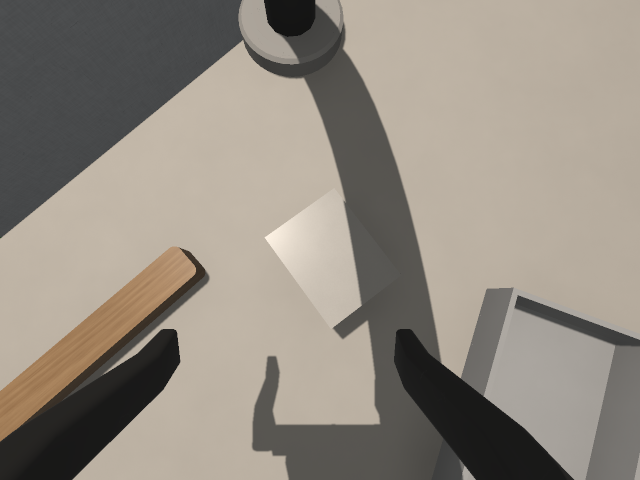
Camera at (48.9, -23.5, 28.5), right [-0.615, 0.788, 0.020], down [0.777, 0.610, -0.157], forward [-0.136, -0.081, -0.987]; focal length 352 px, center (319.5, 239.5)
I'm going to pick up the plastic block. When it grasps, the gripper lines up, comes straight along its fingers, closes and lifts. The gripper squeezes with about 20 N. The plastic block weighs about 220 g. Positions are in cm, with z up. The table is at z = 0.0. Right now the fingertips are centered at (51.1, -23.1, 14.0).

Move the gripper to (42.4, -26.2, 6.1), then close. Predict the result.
It slips out as the fingers close.

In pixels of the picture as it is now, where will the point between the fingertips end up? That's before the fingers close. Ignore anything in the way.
(340, 192)
